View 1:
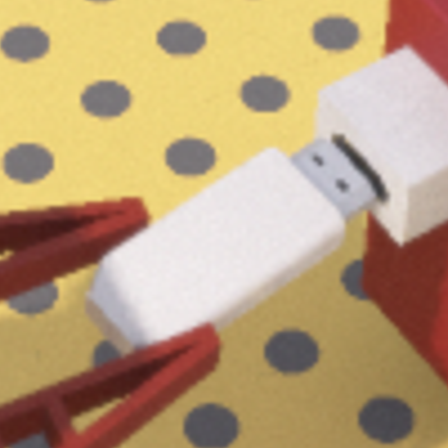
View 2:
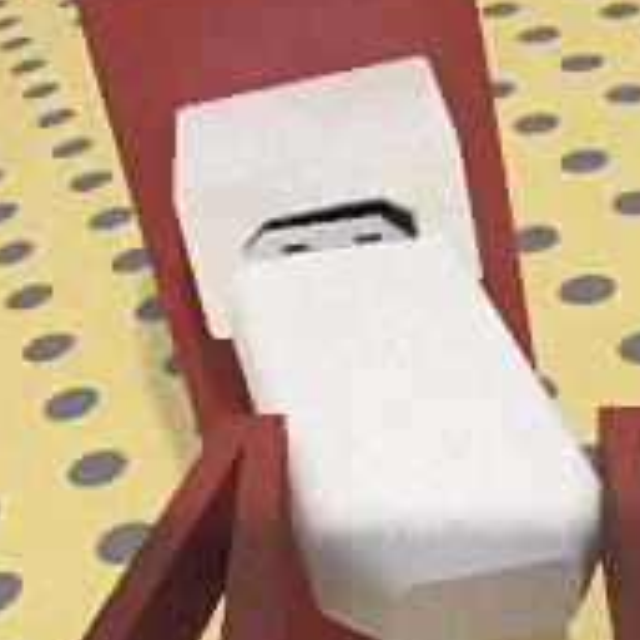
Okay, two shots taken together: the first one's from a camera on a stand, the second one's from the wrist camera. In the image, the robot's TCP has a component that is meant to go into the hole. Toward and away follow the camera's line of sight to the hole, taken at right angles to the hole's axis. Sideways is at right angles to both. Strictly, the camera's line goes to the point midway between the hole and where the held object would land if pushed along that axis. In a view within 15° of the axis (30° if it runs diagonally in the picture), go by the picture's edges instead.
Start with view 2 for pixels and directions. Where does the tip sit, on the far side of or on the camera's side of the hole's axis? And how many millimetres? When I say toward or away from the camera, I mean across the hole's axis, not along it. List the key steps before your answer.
View 2: tip at (323, 245), hole at (331, 237)
View 1: tip at (347, 167), hole at (360, 166)
Let g be the gap along the axis, d the offset away from view 2's camera, and s the offset to the right in view 2
s ≈ -0.8 mm
In view 2 it looks 0.5 mm out along the axis: 0.46 g + 0.89 d + 0.01 s = 0.5
In view 1 it looks 1.9 mm out along the axis: 0.91 g + 0.36 d - 0.22 s = 1.9
Solving: g = 2.1 mm, d = -0.5 mm
Answer: Camera's side, 0.5 mm
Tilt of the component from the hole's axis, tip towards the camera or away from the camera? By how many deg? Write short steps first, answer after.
If it were straight, the component would be seen about 28° from end-on
It's seen about 28° from end-on
Its back end leans 28 - 28 = 0°
Answer: 0 degrees
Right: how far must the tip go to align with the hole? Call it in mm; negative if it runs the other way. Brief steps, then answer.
Tip at (323, 245), hole at (331, 237)
Gap along the axis ≈ 2.1 mm
Pushed straight in, it lands at (321, 234)
Its miss has a component of 9.0 px left
Scale that way ≈ 11.53 px/mm
Offset = 9.0 / 11.53 = 0.8 mm
Answer: 0.8
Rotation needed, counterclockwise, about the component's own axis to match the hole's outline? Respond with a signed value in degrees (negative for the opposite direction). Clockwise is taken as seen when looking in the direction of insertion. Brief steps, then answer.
Across its tip, its midline runs from (242, 257) to (402, 234)
Matched to the hole, that would run from (244, 267) to (401, 224)
So it's rolled about 9° clockwise
Answer: 9
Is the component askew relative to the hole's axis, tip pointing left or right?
Left
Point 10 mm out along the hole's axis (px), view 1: (310, 192)
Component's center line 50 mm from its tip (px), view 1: (110, 329)
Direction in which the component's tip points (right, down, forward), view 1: [0.73, -0.41, 0.55]
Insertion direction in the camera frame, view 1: [0.81, -0.34, 0.47]
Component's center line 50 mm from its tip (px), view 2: (488, 605)
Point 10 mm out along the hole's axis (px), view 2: (340, 293)
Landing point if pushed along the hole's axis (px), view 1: (357, 161)
